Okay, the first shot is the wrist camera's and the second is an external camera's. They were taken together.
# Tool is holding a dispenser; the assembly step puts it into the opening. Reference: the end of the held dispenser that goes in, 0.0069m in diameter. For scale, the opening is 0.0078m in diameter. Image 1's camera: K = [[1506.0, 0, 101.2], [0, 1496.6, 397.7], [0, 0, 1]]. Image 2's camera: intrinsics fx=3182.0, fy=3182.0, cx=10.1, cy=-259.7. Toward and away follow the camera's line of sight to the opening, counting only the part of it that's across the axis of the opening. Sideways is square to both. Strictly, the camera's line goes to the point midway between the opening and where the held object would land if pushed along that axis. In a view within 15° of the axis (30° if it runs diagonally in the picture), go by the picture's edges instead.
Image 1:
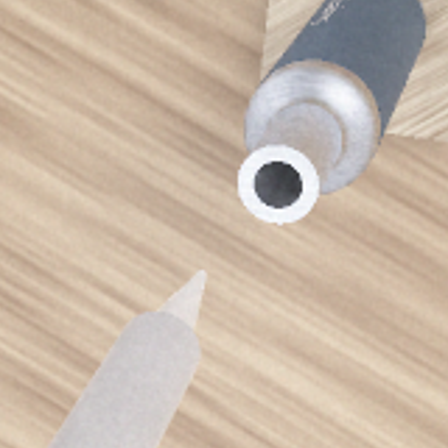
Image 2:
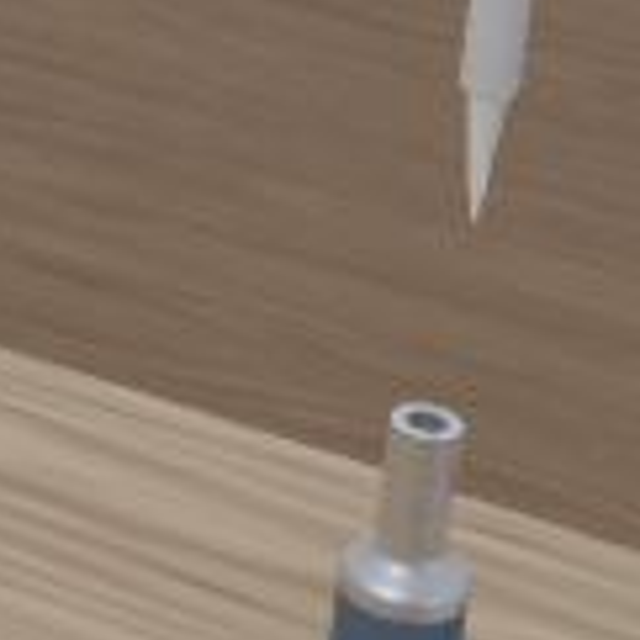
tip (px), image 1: (201, 274)
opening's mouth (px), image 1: (277, 184)
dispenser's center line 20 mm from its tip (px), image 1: (168, 333)
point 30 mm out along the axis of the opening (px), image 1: (238, 250)
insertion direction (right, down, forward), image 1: [0.28, -0.43, 0.86]
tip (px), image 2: (473, 218)
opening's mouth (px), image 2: (427, 421)
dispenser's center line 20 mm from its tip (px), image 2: (486, 112)
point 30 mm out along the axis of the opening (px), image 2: (449, 268)
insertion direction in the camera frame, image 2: [-0.09, 0.96, 0.28]
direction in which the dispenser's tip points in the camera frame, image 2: [-0.07, 0.96, 0.28]
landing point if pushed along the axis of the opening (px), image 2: (443, 422)
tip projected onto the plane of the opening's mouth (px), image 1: (259, 183)
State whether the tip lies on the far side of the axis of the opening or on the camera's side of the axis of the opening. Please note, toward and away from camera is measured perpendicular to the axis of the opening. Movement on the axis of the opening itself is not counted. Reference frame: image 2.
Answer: far side
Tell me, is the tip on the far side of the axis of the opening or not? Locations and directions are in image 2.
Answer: yes
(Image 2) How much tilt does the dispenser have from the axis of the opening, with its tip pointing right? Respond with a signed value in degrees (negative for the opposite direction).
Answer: 1
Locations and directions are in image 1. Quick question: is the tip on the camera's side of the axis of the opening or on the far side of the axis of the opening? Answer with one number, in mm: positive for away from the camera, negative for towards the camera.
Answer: 1.5
